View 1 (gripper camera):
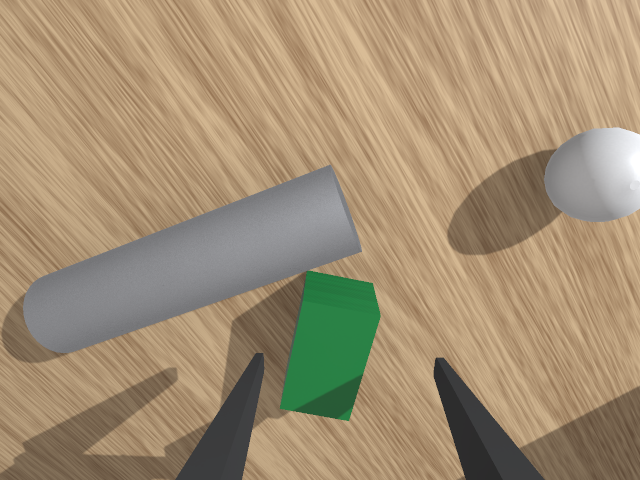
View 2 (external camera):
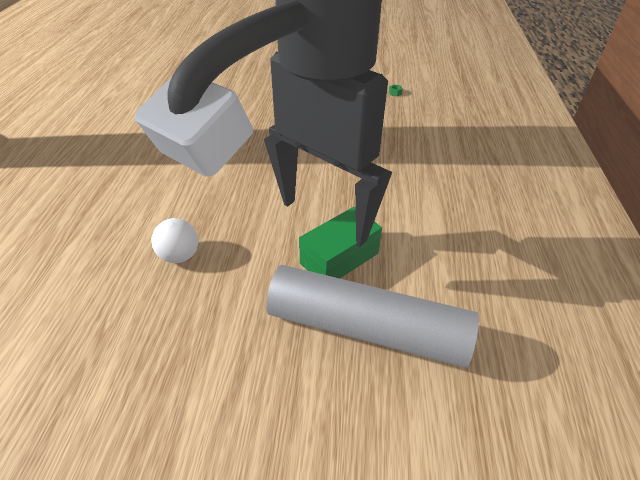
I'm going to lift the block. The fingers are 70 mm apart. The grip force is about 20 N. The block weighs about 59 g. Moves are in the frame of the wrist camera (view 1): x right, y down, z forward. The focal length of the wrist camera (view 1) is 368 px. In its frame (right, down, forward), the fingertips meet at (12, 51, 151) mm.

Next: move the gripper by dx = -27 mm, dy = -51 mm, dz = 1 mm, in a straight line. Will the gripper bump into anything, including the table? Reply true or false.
true
